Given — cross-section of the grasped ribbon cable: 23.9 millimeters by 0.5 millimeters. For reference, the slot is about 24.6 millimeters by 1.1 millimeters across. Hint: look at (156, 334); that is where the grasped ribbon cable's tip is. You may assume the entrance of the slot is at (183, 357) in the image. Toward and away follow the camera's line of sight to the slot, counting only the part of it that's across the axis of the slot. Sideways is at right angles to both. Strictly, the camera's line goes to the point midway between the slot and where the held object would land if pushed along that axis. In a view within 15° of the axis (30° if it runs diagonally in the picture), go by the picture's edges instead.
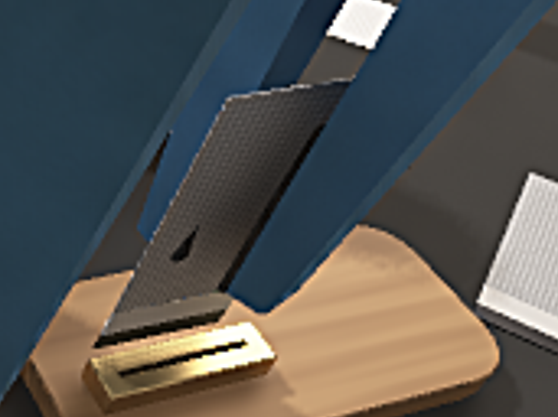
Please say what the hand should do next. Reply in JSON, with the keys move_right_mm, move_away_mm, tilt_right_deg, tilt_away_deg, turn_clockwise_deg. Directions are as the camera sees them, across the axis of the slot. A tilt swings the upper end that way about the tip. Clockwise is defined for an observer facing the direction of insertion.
{"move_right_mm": 5.7, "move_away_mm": -0.6, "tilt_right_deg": -4, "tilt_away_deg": 3, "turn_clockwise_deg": -1}

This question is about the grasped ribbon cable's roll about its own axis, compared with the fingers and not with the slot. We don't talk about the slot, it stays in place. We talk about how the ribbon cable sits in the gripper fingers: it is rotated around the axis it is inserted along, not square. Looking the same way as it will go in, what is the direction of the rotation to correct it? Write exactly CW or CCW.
CCW

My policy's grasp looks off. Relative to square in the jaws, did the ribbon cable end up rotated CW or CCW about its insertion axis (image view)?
CW

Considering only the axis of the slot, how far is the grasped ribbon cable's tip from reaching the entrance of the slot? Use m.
0.0018 m

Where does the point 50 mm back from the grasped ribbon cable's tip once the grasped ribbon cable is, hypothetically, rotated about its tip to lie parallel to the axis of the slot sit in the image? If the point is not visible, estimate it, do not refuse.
(277, 86)

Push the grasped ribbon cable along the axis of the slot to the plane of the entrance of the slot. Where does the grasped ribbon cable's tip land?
(153, 341)
